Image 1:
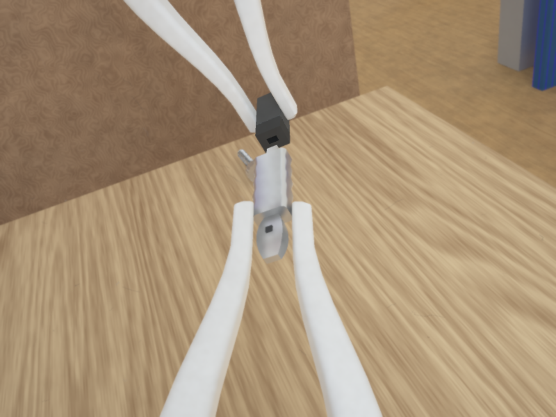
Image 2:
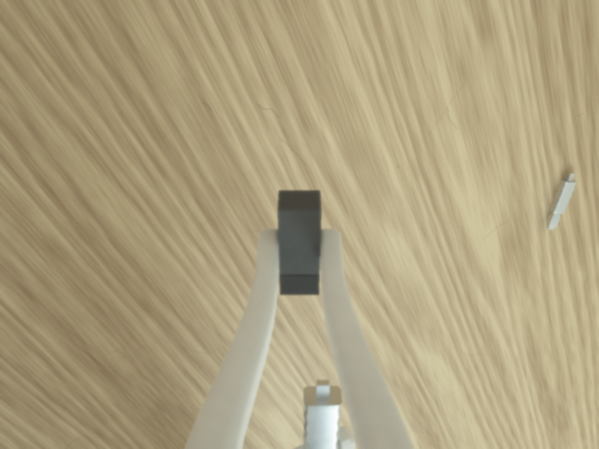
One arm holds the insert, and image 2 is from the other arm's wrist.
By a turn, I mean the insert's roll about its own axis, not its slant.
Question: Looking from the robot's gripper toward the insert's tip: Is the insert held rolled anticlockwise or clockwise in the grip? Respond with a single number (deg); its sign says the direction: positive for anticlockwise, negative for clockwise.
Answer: 26

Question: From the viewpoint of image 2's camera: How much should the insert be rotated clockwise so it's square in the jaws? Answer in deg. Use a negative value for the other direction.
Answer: -26

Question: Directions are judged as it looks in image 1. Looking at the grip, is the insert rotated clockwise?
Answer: No
